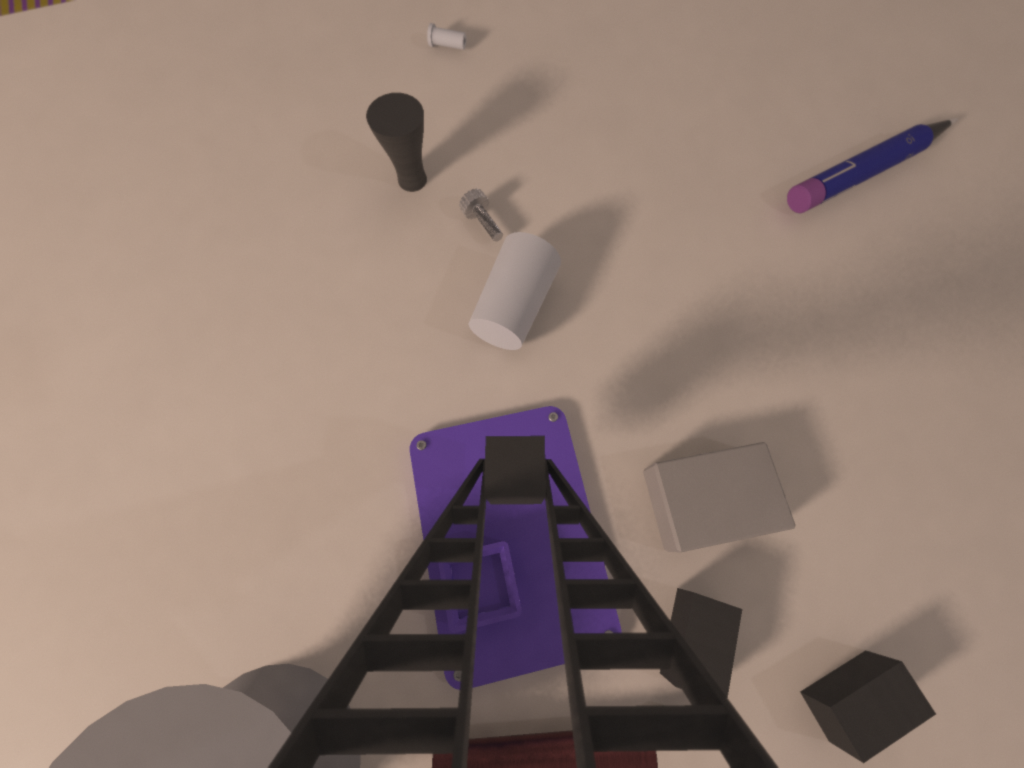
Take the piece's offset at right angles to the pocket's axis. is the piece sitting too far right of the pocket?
yes
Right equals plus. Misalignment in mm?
13 mm
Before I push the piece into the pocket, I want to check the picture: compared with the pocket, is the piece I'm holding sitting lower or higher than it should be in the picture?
higher
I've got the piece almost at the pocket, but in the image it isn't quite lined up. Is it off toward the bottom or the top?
top
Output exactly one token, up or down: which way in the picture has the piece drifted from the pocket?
up
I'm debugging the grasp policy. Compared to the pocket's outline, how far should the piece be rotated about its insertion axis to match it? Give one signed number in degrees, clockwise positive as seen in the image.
-13°
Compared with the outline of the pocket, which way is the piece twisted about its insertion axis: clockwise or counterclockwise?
It's twisted clockwise.
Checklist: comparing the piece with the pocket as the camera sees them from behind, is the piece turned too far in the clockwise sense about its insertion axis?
Yes
